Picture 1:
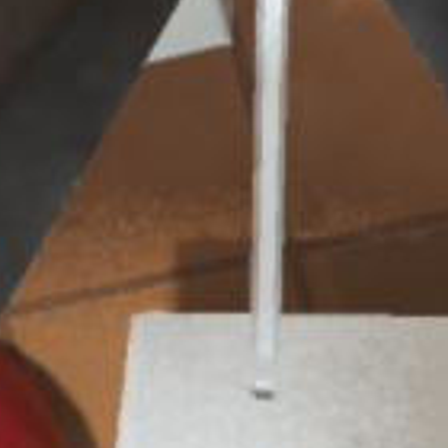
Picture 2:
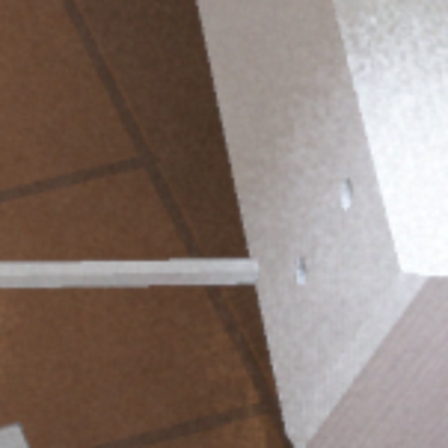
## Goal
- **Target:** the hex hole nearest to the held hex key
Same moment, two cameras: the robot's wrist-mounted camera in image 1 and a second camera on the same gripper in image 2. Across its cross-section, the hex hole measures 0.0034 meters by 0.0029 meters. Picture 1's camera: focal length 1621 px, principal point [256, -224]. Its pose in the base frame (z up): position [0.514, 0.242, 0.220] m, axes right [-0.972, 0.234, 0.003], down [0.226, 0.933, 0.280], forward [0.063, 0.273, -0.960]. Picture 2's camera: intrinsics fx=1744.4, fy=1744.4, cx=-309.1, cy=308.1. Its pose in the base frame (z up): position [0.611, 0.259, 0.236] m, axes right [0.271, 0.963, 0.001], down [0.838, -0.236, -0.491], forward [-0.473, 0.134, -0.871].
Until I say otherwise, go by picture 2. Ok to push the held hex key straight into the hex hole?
Yes. It's lined up and straight, so slide it straight in.
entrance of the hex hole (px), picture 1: [263, 390]
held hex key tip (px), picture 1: [264, 350]
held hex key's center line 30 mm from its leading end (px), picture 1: [271, 82]
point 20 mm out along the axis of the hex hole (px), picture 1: [267, 218]
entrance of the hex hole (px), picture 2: [300, 270]
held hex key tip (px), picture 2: [255, 271]
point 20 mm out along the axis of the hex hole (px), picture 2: [111, 273]
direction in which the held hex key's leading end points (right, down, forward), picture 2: [1.00, -0.02, 0.01]
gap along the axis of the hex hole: 4.8 mm
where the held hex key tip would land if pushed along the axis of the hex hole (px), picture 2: [300, 270]
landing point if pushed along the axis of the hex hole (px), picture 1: [263, 390]
